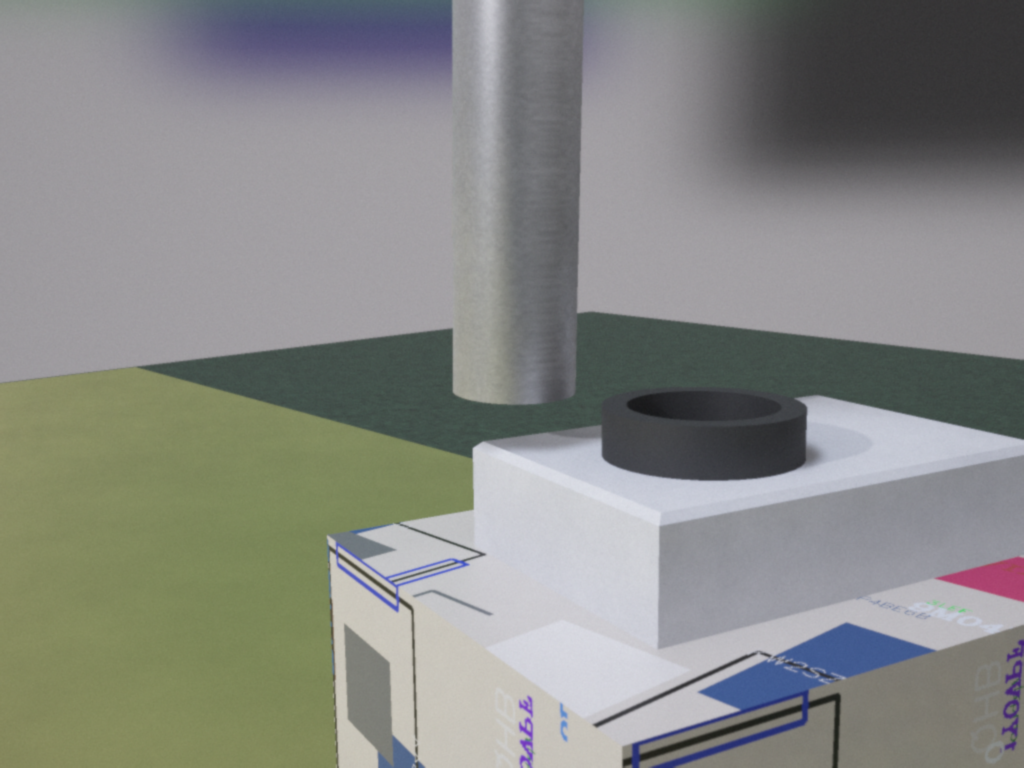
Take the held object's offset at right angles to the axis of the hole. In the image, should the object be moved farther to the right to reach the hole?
Yes
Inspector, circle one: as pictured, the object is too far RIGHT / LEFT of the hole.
Left
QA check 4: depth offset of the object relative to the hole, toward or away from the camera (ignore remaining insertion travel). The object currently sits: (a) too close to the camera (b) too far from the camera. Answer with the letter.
b
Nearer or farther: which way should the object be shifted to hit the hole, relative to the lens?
Nearer
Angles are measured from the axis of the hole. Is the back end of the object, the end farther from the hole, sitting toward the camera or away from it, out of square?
Toward the camera
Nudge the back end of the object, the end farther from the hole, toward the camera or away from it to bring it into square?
Away from it
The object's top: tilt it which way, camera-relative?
Away from the camera.
